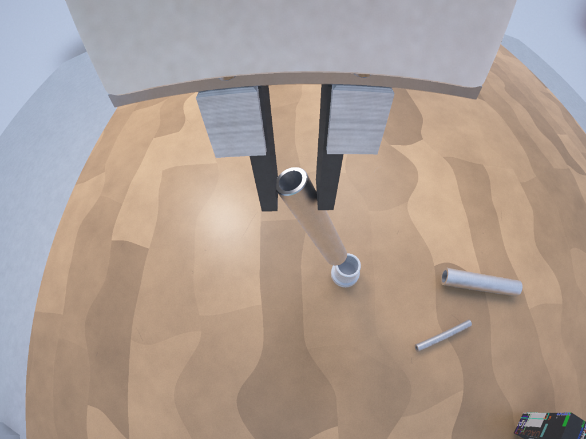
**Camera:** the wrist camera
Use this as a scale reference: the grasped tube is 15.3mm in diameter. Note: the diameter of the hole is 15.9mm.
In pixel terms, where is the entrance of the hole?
(348, 264)

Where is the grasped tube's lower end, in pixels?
(336, 255)

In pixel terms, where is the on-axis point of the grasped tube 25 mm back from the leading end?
(327, 240)

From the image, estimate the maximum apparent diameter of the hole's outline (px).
21

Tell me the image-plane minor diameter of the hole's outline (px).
19

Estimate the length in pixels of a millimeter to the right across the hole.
1.3

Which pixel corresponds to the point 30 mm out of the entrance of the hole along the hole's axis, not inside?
(354, 248)

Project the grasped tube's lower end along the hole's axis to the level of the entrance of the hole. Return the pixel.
(333, 266)

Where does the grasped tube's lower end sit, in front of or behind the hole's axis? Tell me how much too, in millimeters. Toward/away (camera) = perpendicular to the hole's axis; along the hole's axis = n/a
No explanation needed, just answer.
4.8 mm in front

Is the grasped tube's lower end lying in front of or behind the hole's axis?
In front

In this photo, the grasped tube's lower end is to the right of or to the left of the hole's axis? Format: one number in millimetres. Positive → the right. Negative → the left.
-10.6

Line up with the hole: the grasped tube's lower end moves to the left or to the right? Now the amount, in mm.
10.6 mm right

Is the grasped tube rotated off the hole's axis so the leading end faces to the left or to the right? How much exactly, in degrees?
17° right

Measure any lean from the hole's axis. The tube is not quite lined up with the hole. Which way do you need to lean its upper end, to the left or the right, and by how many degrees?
To the right, 17°

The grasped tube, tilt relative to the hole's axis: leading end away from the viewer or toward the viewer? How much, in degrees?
7° away

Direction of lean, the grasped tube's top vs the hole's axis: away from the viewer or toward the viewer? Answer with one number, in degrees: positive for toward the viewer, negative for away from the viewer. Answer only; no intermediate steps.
7

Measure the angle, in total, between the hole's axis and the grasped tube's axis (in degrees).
18
